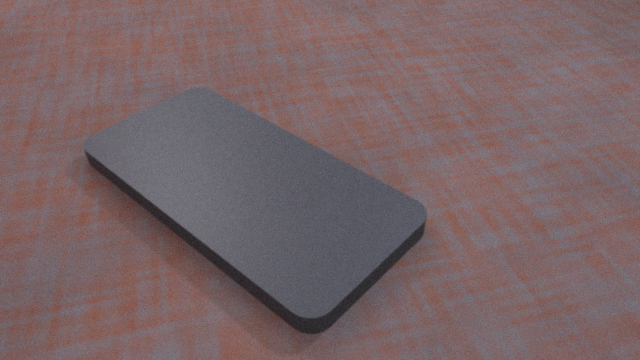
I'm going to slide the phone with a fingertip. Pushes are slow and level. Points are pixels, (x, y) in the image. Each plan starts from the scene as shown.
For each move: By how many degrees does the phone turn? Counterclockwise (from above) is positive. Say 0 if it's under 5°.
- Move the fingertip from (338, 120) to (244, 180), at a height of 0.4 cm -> 0
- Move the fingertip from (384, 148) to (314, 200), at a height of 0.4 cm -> -16
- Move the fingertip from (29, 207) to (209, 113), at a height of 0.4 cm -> -36
